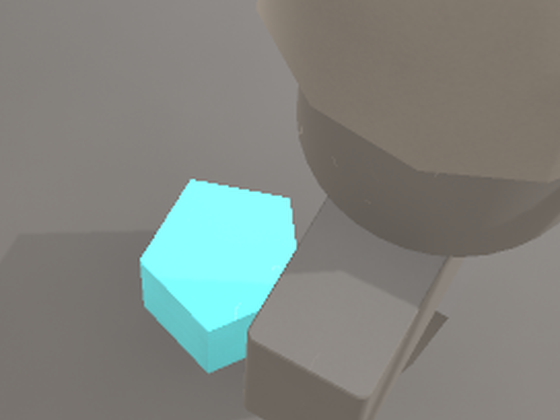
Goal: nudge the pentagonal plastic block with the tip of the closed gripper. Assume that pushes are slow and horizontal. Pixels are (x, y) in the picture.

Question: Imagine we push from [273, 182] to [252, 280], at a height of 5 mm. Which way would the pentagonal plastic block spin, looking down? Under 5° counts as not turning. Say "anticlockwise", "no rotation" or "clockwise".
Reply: clockwise
